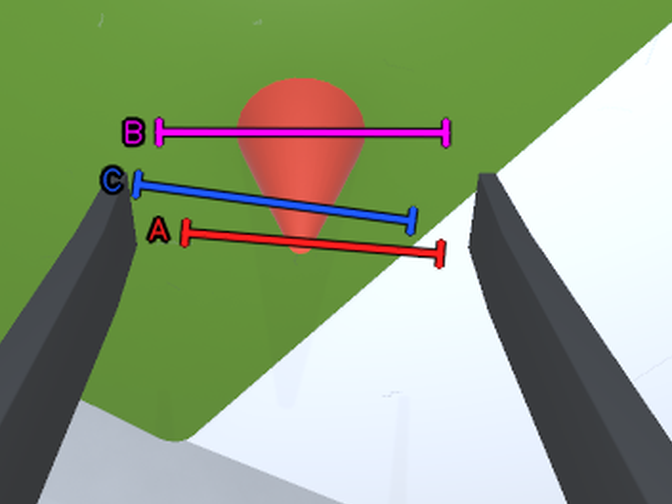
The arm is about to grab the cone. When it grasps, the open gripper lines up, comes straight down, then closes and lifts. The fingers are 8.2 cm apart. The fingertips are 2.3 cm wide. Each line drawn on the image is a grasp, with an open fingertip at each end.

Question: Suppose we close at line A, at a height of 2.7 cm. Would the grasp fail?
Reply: Yes.
